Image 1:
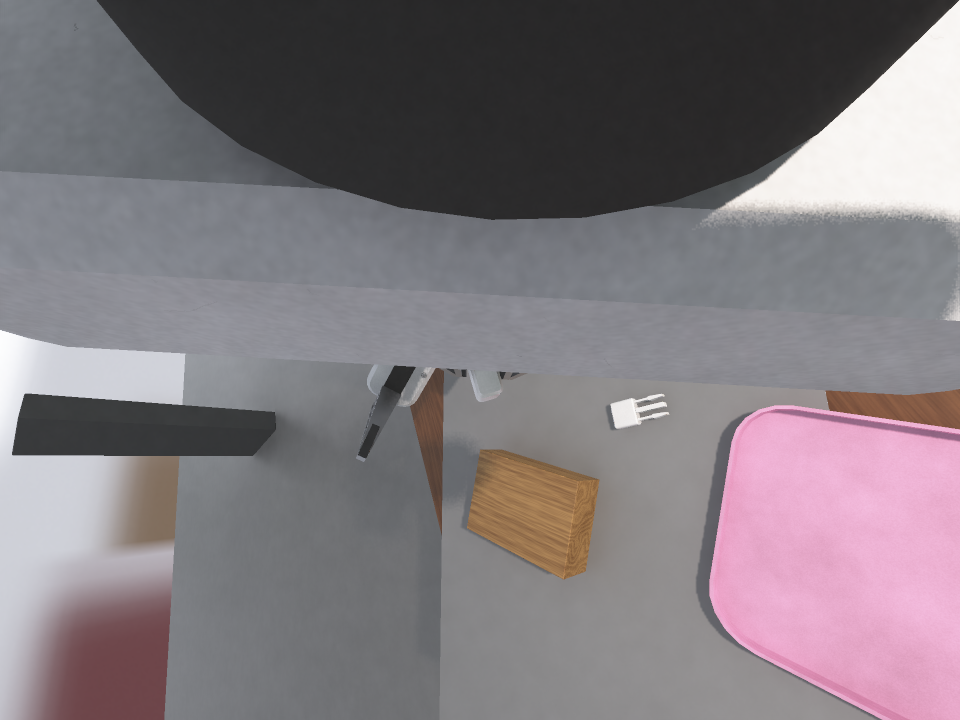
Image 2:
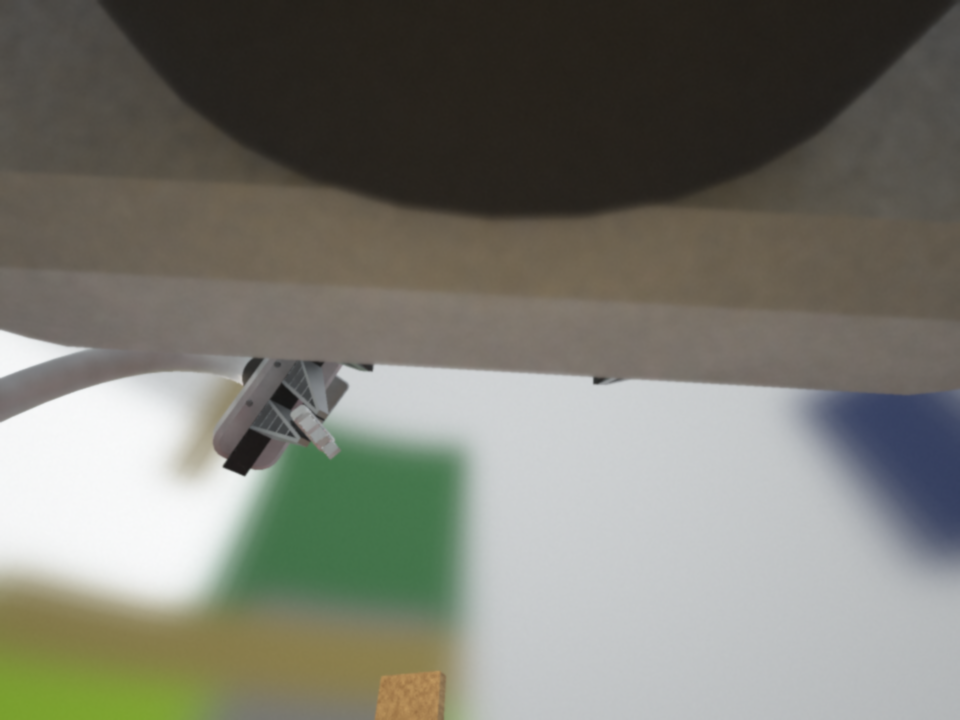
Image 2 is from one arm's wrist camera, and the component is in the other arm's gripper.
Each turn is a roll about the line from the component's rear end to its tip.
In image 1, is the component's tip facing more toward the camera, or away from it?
Away
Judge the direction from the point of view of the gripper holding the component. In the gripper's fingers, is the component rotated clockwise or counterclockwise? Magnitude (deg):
20° counterclockwise
